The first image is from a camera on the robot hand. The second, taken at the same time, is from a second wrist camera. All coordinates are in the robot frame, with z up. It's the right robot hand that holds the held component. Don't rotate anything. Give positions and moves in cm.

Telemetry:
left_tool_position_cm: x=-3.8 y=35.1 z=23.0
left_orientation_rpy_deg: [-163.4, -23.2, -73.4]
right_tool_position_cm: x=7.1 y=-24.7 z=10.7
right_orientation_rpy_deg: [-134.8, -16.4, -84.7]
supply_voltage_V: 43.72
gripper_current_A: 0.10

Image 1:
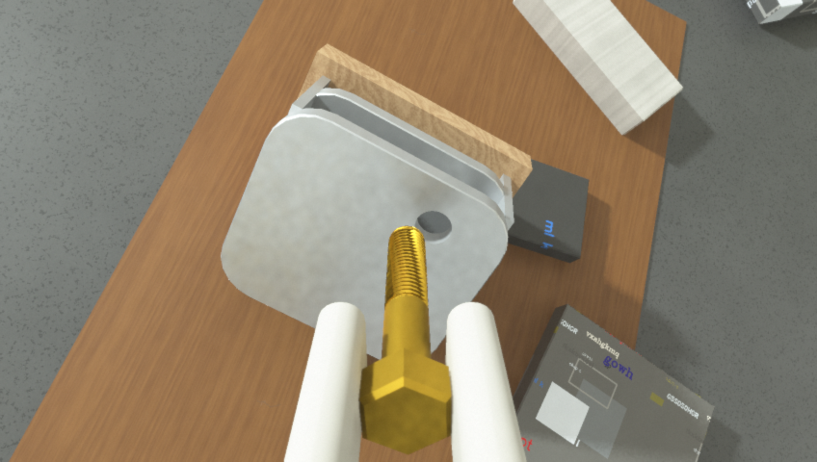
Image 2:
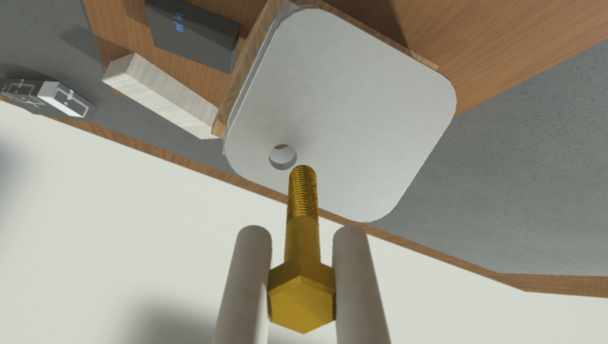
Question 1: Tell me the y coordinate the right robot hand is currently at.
-24.7 cm
